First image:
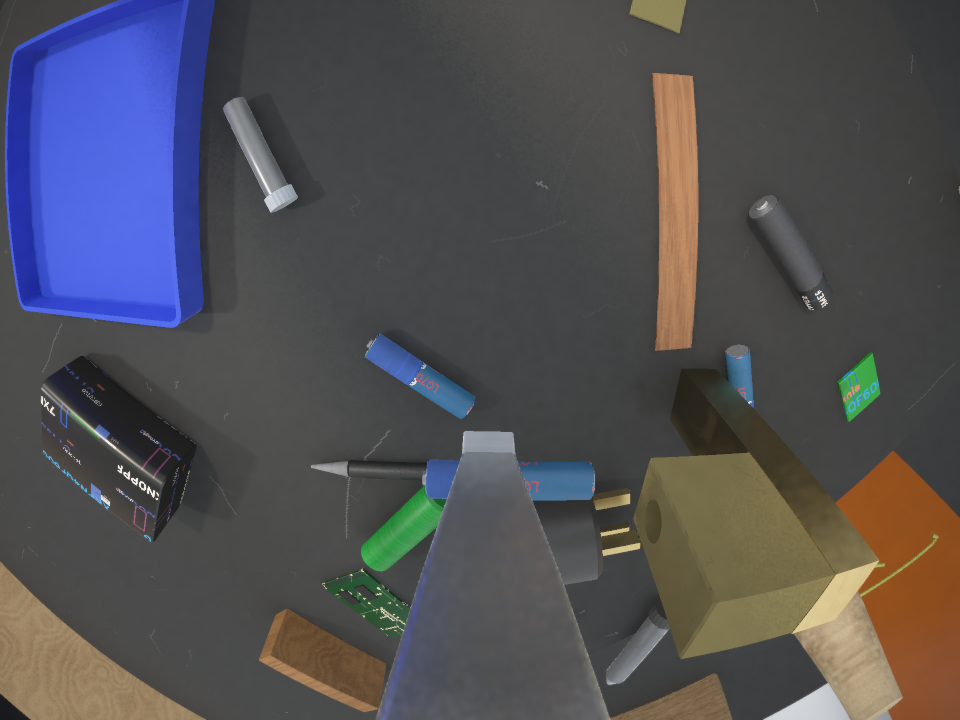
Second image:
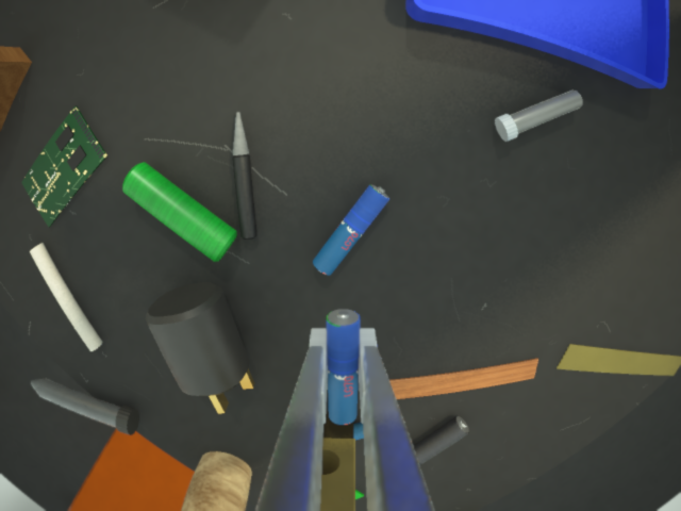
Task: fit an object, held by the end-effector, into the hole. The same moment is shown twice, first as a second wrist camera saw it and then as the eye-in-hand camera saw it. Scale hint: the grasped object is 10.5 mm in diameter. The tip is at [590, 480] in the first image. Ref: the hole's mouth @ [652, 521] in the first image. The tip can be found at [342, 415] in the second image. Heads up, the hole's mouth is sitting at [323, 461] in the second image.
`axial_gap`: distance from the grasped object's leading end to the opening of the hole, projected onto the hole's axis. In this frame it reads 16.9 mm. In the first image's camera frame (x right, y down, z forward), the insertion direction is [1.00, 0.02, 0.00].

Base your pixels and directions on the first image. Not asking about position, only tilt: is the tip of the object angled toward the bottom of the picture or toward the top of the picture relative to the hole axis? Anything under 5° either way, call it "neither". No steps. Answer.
neither

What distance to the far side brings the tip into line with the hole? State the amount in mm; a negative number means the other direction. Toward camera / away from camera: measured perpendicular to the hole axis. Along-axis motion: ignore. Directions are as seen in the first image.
-3

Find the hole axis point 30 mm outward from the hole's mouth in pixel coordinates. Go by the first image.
[544, 525]

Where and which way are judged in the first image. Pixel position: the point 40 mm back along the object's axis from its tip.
[442, 479]

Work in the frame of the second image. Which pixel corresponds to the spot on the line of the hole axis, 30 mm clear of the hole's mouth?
[321, 410]

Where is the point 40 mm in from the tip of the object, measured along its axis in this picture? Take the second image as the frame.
[343, 327]

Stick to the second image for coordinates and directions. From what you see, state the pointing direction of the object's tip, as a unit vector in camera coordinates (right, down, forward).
[0.00, 0.93, 0.37]

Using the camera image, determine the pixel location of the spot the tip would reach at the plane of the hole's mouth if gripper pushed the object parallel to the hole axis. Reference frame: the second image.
[342, 442]

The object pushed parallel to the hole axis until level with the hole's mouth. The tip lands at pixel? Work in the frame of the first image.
[648, 478]
